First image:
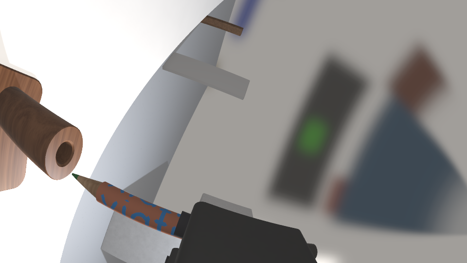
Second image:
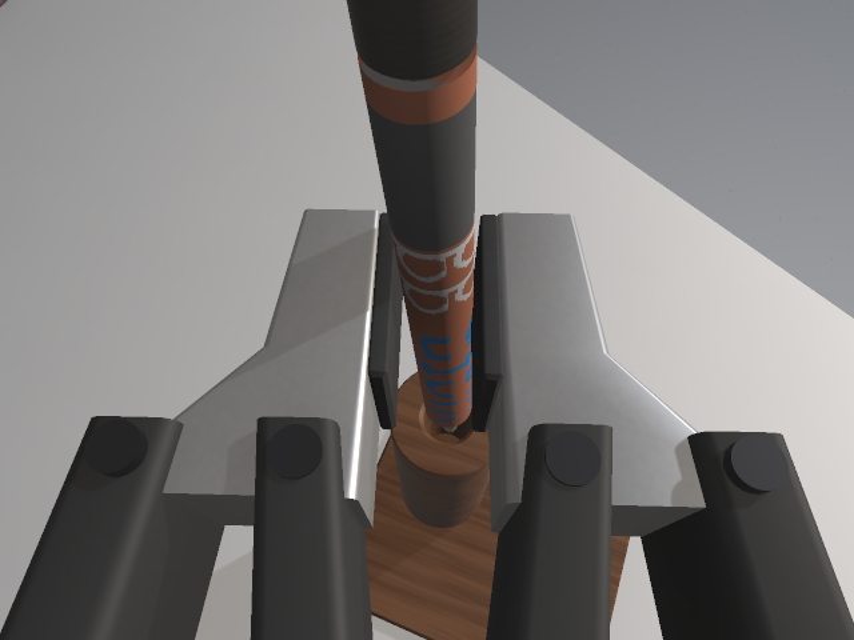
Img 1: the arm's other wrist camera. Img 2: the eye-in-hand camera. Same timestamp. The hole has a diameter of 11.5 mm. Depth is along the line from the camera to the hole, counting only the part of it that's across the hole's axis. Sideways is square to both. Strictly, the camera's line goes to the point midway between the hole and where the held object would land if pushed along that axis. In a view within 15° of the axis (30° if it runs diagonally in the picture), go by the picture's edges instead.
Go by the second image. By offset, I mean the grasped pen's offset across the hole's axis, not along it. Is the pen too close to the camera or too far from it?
Too close

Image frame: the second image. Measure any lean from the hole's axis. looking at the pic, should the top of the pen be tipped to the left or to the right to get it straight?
right

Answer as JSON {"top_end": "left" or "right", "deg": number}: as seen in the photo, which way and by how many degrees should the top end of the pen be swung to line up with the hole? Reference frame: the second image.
{"top_end": "right", "deg": 3}

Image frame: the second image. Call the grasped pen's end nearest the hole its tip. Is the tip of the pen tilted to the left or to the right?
The tip is tilted to the right.

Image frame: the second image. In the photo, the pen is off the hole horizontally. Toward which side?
The right side

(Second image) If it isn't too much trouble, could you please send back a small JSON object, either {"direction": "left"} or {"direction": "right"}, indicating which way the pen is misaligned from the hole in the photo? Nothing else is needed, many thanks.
{"direction": "right"}

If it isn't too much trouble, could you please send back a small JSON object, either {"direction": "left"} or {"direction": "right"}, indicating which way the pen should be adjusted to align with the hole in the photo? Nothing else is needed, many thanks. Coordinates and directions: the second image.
{"direction": "left"}
